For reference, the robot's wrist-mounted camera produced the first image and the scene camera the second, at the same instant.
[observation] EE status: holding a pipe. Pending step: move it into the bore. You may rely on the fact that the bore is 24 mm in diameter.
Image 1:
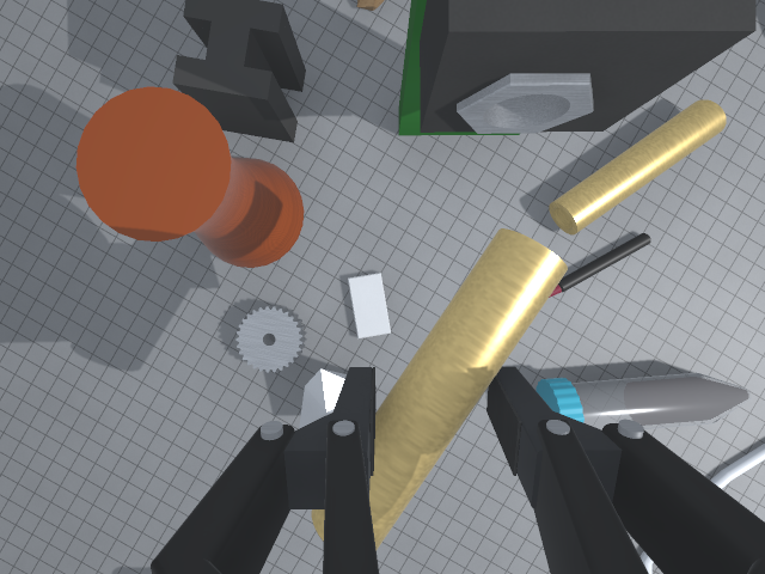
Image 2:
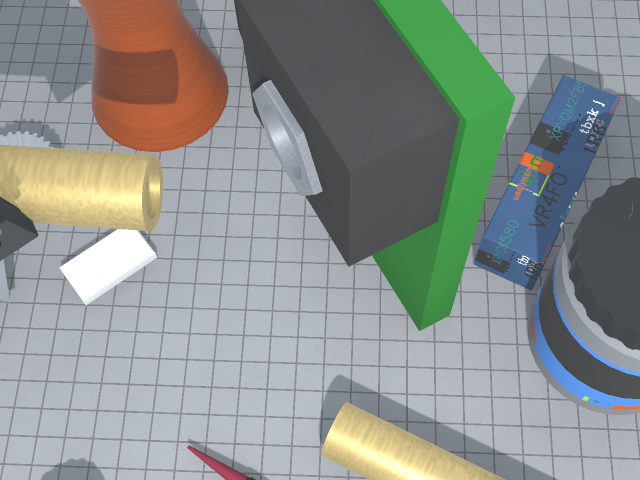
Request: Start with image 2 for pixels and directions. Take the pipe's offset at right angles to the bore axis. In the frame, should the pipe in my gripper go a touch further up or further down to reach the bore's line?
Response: down
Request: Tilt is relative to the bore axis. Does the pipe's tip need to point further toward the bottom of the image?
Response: No
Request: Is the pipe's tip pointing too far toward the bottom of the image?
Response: Yes
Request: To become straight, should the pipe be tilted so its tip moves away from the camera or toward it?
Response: It should be tilted so its tip moves away from the camera.
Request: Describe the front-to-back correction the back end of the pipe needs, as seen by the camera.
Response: Leaning toward the camera
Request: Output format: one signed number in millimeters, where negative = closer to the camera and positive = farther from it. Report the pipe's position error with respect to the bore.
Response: -4.5
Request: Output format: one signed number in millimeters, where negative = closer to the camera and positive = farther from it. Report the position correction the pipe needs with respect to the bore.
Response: 4.5
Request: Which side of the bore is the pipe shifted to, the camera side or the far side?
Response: The camera side, 4.5 mm.
